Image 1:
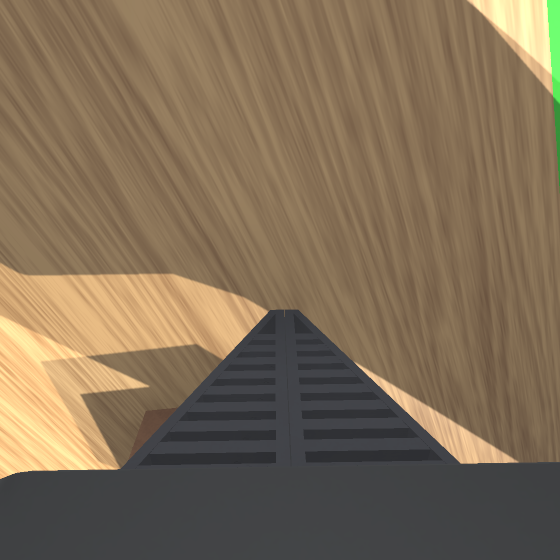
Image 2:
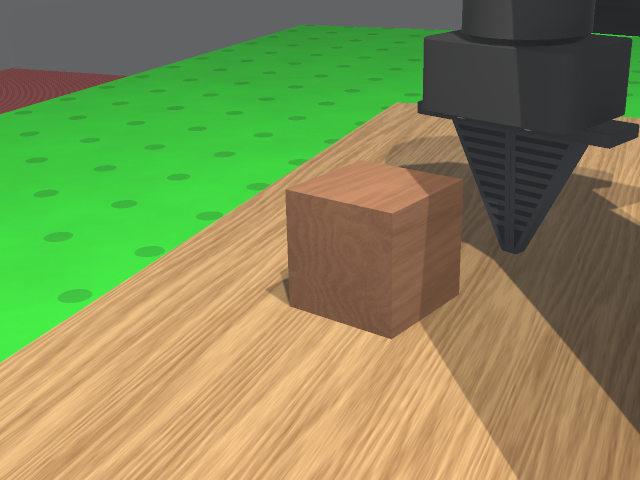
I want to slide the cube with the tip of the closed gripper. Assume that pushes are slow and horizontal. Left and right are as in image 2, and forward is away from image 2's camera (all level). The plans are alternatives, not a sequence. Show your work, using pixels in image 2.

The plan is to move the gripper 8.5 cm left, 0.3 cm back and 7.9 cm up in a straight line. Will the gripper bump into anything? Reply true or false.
Path of the gripper's tip: (513, 250) to (324, 84)
Height above the table: 0.9 cm to 8.8 cm
Nothing is in the way.
Answer: false

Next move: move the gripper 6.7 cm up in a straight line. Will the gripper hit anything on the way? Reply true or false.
Path of the gripper's tip: (513, 250) to (521, 106)
Height above the table: 0.9 cm to 7.6 cm
Nothing is in the way.
Answer: false
